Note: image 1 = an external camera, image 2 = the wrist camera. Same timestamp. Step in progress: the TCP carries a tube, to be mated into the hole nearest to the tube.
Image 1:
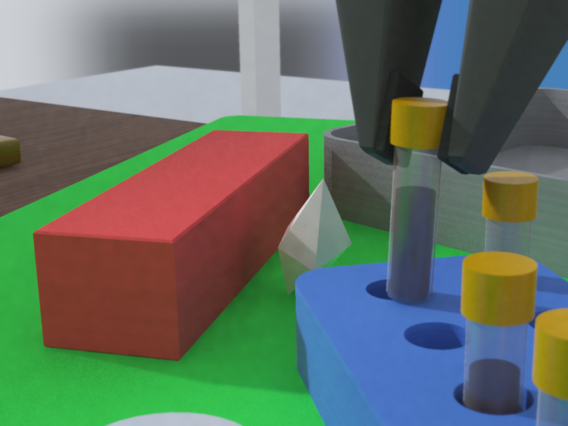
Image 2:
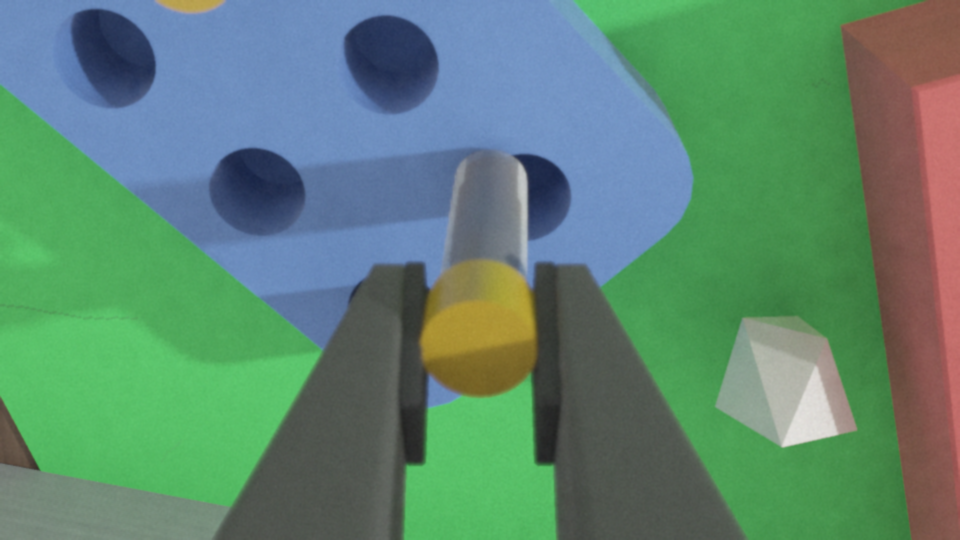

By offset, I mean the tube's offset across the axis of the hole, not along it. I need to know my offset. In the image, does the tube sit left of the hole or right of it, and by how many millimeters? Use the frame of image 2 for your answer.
Left of it, 4.4 mm

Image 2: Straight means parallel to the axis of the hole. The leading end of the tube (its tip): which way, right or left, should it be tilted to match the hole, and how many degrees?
Left, 2°

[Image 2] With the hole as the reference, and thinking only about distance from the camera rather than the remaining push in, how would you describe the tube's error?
Closer to the camera than the target

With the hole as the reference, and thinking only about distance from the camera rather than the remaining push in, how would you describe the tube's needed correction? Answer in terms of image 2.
Further from the camera
